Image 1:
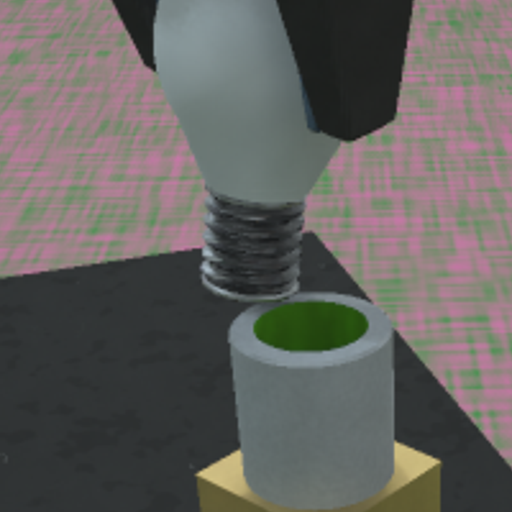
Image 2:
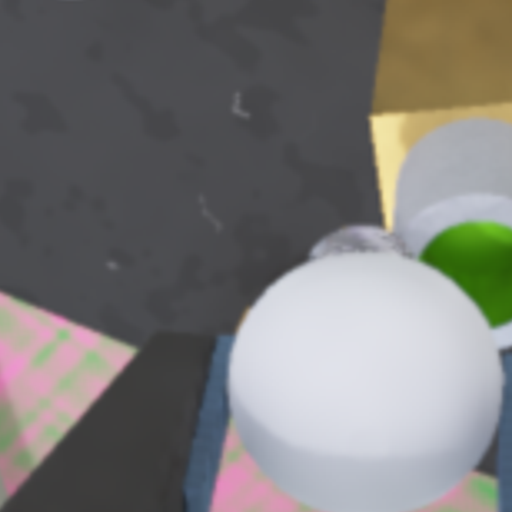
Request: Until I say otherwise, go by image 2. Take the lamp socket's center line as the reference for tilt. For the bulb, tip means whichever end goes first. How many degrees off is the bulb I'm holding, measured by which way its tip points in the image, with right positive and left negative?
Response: -4°
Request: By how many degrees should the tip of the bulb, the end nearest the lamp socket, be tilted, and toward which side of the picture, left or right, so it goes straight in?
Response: 4° to the right
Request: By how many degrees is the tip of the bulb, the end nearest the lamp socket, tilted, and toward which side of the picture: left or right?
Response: 4° to the left
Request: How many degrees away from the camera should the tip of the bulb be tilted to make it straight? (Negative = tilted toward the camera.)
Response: -8°
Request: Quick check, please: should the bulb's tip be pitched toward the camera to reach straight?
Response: Yes
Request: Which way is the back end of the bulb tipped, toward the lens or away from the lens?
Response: Toward the lens
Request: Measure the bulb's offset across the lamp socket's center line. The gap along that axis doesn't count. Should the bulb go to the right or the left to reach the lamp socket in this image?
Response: The right
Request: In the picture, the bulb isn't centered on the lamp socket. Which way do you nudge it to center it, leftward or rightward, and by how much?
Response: Rightward, 12.0 mm
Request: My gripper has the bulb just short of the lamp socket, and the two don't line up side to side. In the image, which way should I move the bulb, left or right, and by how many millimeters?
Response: Right, 12.0 mm
